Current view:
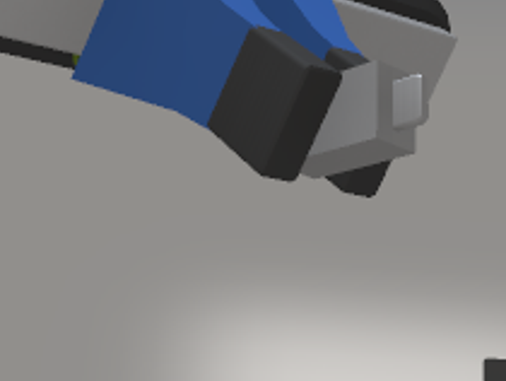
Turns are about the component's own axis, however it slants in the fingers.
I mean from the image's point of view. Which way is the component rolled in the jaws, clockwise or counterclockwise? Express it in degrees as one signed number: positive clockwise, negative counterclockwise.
7
